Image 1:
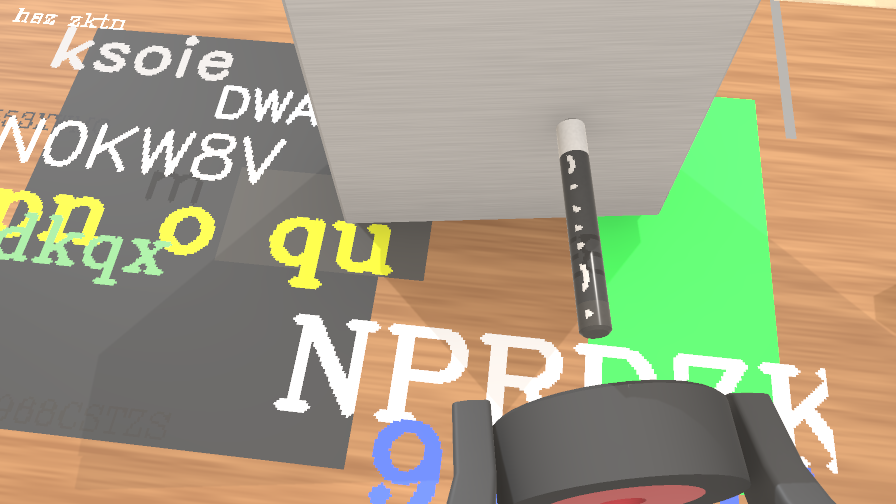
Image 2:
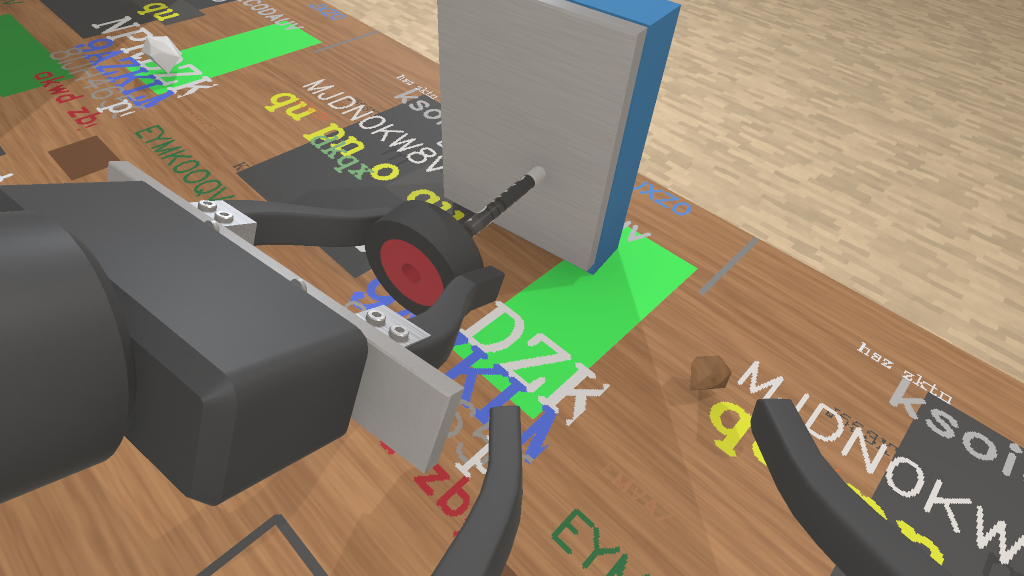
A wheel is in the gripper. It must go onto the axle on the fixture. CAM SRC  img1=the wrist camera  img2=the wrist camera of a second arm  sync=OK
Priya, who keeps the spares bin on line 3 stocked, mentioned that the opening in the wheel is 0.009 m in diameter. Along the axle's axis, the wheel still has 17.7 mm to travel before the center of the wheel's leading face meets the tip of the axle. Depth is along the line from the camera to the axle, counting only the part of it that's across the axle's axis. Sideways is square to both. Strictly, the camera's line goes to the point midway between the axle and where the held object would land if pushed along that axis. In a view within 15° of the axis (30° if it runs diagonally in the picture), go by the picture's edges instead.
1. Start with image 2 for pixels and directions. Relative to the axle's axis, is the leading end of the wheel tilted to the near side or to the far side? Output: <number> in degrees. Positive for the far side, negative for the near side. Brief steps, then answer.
Leading end at (437, 250)
10 mm back along its center line: (421, 265)
If it were straight, that would be at (419, 265)
The difference has a component of 0.8 px to the near side
At about 1.35 px/mm, that's 0.8 / 1.35 = 0.6 mm
Its tail end leans asin(0.6 / 10) = 3° that way, so its leading end points to the far side
Final answer: 3
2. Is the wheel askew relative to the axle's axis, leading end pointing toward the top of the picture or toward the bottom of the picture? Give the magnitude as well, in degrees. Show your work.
Leading end at (437, 250)
10 mm back along its center line: (421, 265)
If it were straight, that would be at (419, 265)
The difference has a component of 0.9 px toward the bottom of the picture
At about 2.7 px/mm, that's 0.9 / 2.7 = 0.3 mm
Its tail end leans asin(0.3 / 10) = 2° that way, so its leading end points toward the top of the picture
Final answer: 2° up
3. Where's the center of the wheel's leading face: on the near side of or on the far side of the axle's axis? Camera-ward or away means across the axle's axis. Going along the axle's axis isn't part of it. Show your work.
Image 2: leading end at (437, 250), axle at (467, 231)
Image 1: leading end at (605, 418), axle at (596, 334)
Let g be the gap along the axis, d the offset away from image 2's camera, and s the offset downward in image 2
s ≈ -1.4 mm
In image 2 it looks 13.7 mm out along the axis: 0.81 g + 0.59 d = 13.7
In image 1 it looks -0.2 mm across the axis (right is positive): -0.74 d + 0.68 s = -0.2
Solving: g = 17.7 mm, d = -1.0 mm
Final answer: Near side
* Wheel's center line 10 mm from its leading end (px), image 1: (615, 471)
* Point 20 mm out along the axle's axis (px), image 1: (608, 432)
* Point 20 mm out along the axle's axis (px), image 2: (434, 257)
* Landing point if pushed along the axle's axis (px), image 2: (466, 227)
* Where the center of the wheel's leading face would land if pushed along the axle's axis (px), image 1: (594, 331)
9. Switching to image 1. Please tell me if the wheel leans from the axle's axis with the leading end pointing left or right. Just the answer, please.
Left
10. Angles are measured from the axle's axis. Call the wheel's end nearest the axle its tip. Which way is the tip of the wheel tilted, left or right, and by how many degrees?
Left, 4 degrees
